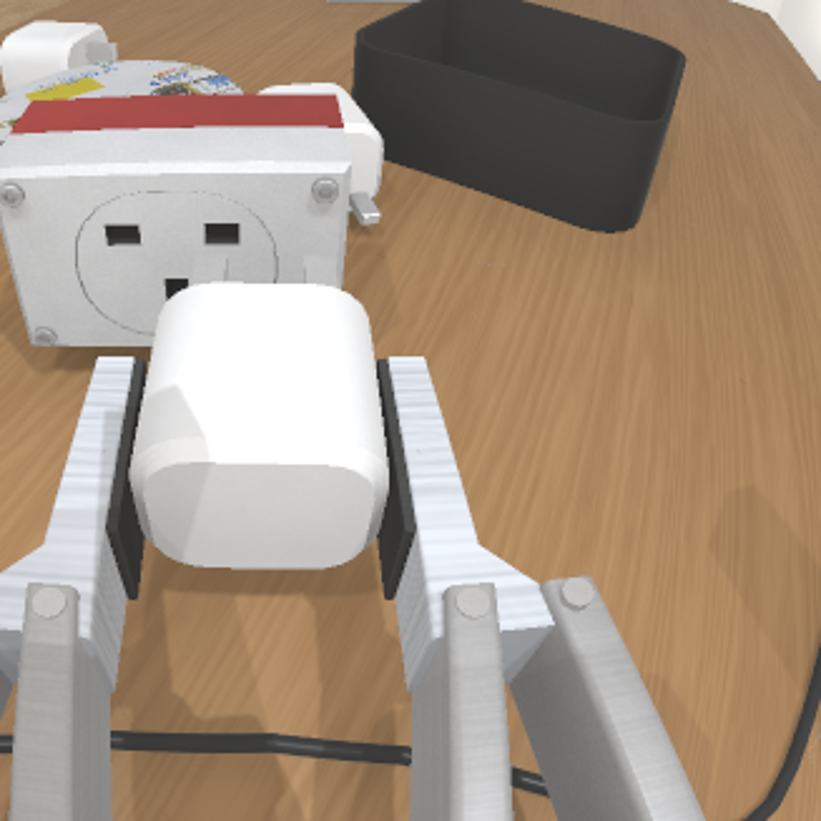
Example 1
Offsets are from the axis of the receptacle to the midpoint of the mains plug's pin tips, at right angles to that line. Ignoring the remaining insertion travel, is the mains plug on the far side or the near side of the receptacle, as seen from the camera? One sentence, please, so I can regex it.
It is on the near side.
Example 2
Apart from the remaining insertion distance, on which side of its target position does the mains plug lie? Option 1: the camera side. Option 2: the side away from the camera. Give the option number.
1
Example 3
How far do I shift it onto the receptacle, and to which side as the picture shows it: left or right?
20 mm to the left
